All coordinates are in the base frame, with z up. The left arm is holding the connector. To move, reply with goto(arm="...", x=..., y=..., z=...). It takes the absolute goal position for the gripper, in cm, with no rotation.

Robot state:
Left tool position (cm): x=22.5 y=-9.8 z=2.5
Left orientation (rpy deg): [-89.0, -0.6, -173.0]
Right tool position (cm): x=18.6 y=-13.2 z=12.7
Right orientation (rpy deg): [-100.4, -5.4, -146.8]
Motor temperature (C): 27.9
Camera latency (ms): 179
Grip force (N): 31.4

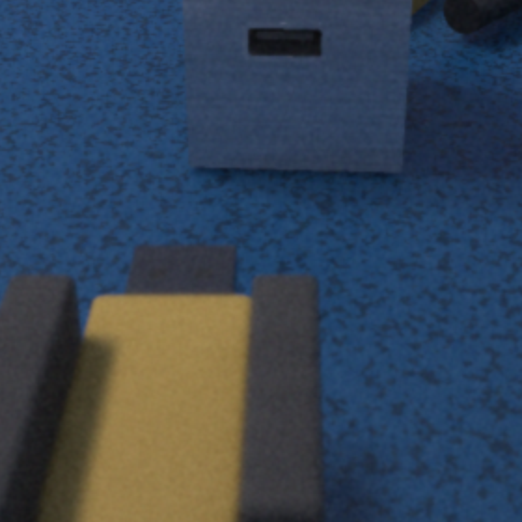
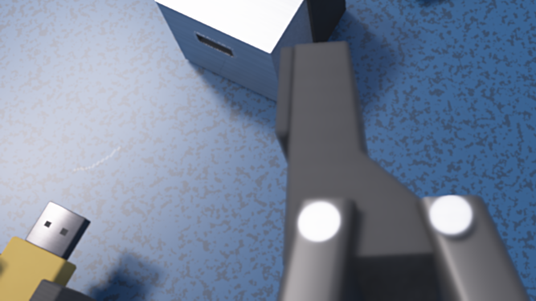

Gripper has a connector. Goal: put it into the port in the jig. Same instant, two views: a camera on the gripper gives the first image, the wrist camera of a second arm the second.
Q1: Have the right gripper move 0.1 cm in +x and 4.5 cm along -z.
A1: goto(arm="right", x=18.7, y=-13.2, z=8.2)
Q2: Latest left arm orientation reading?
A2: [-89.0, -0.6, -173.0]
